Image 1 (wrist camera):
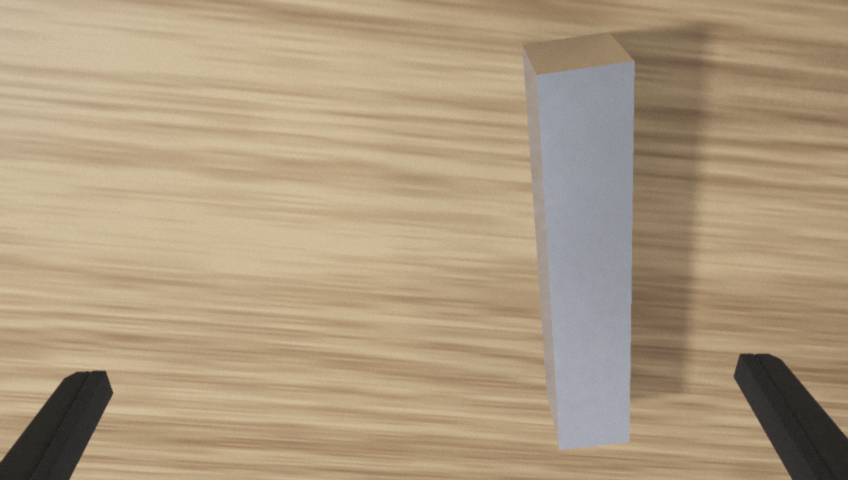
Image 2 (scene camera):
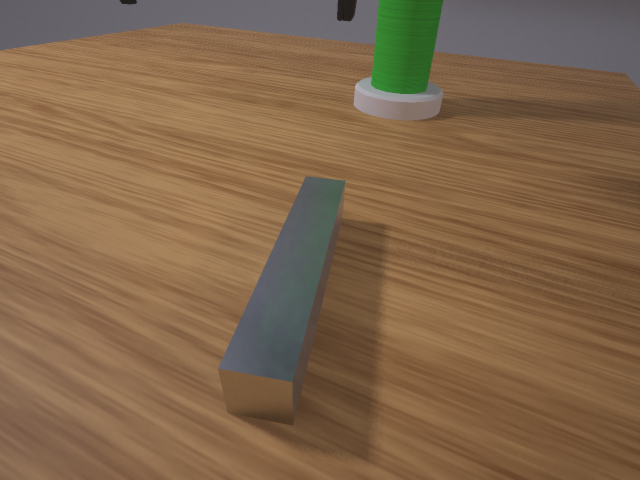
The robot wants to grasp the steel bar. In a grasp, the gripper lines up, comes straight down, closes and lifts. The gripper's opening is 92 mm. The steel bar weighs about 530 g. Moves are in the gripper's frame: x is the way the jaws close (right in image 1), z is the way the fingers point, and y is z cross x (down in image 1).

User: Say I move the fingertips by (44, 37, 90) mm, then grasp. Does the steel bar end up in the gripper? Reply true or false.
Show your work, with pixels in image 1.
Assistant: Open fingertips: (414, 256) and (737, 247)
Their height above the table: 13 mm
Way in: clear.
The fingers overlap it by 12 mm from their tips.
Width at the pads: 22 mm
Once gripped, the pads press on it about 5° from head-on.
Weight: about 530 g
Center of mass: (581, 264), 4 mm horizontally from the middle of where it's gripped
The pads can hold that.
Answer: true

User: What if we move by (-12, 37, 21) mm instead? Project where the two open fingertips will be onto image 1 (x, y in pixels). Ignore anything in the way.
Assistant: (137, 449) and (597, 437)

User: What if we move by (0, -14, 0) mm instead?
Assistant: (85, 305) and (756, 288)

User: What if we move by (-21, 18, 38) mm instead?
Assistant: (99, 322) and (545, 311)

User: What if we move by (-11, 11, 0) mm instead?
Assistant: (58, 433) and (651, 417)
